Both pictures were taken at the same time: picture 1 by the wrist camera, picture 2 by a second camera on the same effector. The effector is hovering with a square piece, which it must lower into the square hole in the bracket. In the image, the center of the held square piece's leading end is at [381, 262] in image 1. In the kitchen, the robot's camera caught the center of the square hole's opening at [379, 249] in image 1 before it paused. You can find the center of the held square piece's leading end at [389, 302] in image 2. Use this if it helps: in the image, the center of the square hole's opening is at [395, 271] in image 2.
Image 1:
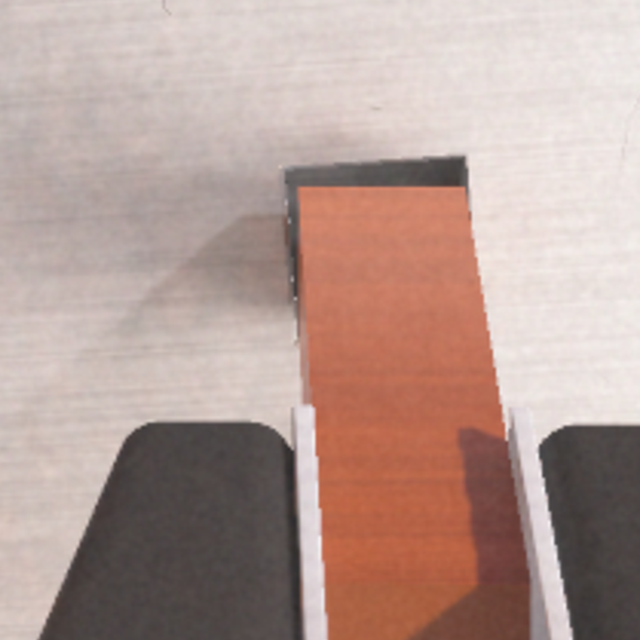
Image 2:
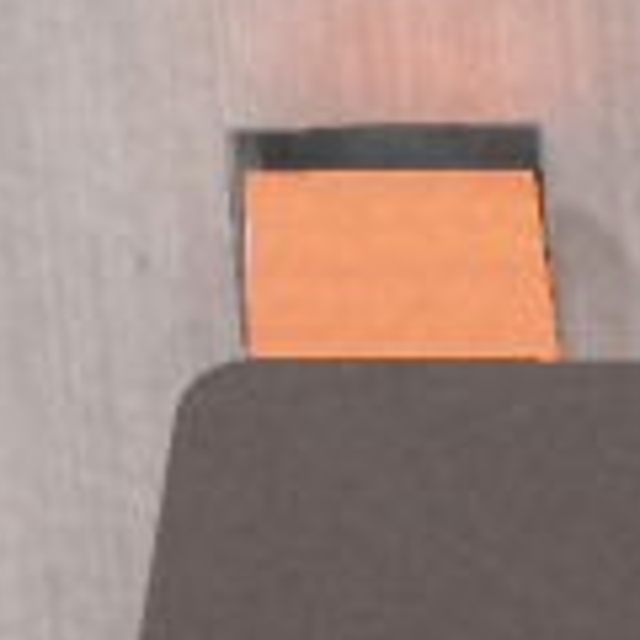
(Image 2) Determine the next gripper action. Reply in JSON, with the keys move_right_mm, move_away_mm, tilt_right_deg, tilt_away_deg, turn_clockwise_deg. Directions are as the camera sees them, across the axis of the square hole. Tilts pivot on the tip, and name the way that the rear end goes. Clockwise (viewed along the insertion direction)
{"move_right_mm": 0.0, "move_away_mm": 0.0, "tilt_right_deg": -7, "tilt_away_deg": 1, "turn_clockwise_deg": -4}
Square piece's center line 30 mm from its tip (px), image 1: [412, 560]
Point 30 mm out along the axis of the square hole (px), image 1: [410, 460]
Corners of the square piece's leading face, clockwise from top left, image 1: [298, 186], [465, 187], [462, 337], [298, 336]
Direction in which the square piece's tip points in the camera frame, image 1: [0.10, -0.32, 0.94]
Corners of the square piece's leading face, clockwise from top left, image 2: [245, 172], [533, 171], [531, 431], [247, 430]
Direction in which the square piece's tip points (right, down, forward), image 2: [0.10, -0.32, 0.94]
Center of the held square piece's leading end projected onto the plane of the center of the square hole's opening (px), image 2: [396, 271]
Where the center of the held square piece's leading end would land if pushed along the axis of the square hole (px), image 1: [379, 250]
